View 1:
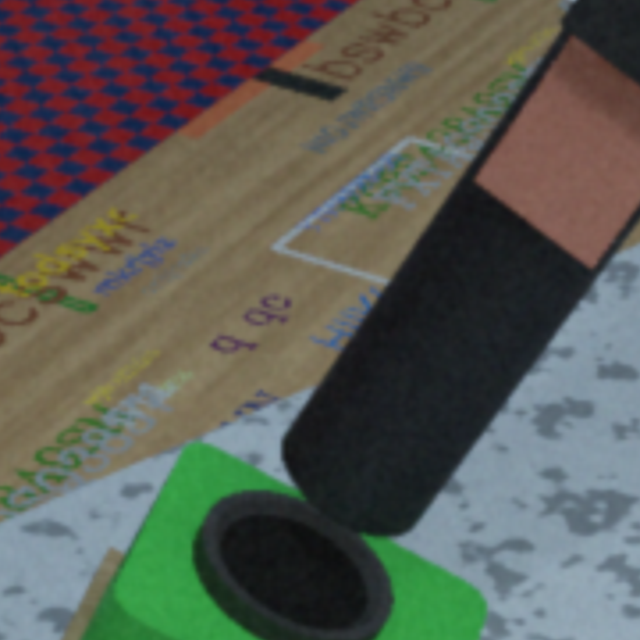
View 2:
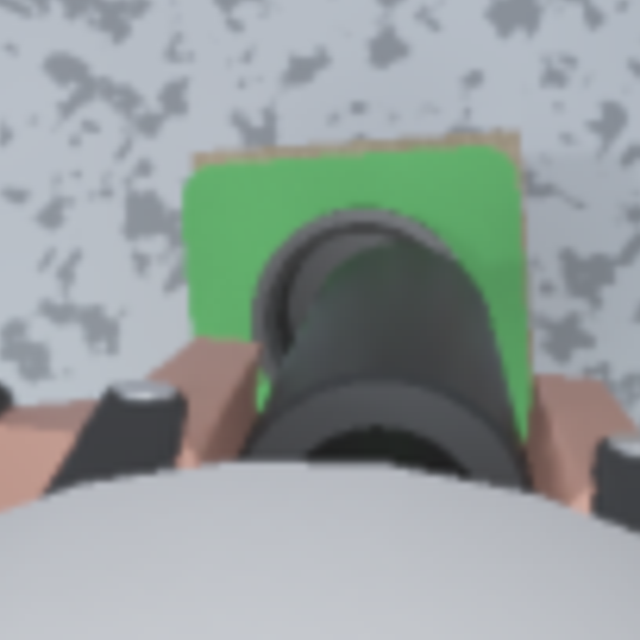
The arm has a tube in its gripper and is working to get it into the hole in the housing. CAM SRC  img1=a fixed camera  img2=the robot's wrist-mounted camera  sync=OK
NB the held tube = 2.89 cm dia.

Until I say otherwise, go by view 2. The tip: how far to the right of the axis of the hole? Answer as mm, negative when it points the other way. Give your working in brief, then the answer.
Tip at (400, 334), hole at (362, 322)
Gap along the axis ≈ 17.2 mm
Pushed straight in, it lands at (402, 323)
Its miss has a component of 39.4 px to the right
Scale that way ≈ 5.96 px/mm
Offset = 39.4 / 5.96 = 6.6 mm
Answer: +6.6
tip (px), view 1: (351, 478)
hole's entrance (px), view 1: (299, 563)
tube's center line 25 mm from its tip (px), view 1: (419, 381)
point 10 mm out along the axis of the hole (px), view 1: (322, 524)
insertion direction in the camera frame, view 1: [-0.47, 0.70, 0.54]
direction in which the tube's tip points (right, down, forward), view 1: [-0.53, 0.66, 0.53]
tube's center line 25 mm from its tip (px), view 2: (396, 366)
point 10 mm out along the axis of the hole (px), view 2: (359, 328)
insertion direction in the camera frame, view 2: [0.04, -0.12, 0.99]
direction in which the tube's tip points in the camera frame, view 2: [0.04, -0.18, 0.98]
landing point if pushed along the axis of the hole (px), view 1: (310, 545)
